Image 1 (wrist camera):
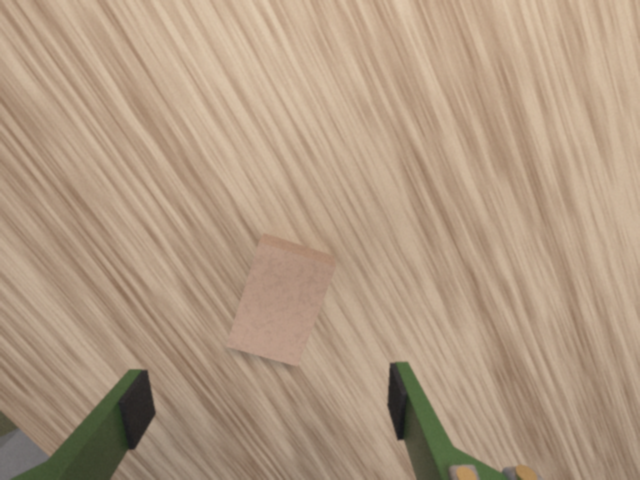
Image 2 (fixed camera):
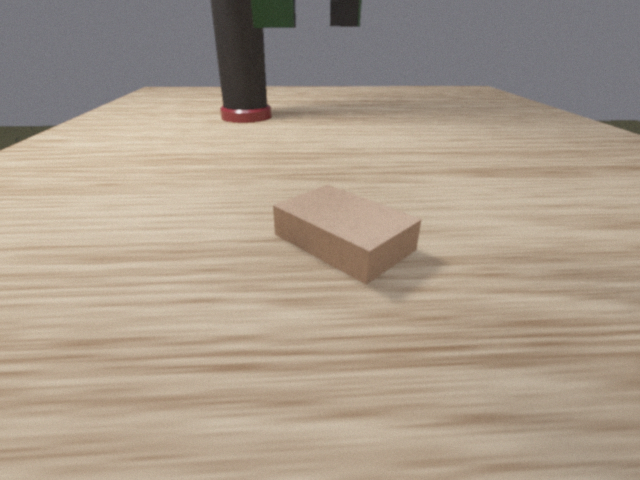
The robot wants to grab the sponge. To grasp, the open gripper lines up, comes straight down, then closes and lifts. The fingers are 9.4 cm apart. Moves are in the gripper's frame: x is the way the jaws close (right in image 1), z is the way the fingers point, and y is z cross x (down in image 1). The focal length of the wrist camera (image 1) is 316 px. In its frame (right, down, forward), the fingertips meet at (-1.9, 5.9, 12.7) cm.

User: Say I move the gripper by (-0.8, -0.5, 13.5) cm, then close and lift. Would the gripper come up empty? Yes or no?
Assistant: No
